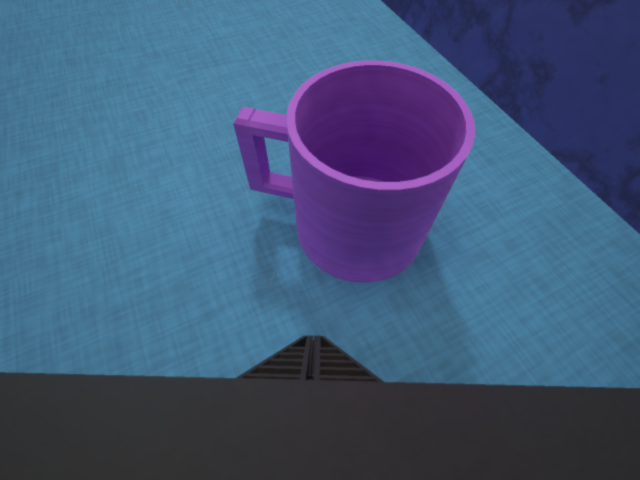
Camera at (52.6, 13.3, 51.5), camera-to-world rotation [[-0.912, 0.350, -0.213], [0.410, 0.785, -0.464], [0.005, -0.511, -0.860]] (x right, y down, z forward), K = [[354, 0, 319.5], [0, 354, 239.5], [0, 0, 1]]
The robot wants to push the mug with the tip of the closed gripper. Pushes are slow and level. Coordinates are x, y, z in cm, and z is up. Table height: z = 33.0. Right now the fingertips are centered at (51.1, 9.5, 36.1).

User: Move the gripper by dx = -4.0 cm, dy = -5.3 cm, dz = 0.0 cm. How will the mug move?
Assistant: It slides along with almost no turn.

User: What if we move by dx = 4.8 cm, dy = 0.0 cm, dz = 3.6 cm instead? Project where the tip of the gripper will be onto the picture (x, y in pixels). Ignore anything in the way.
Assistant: (173, 373)
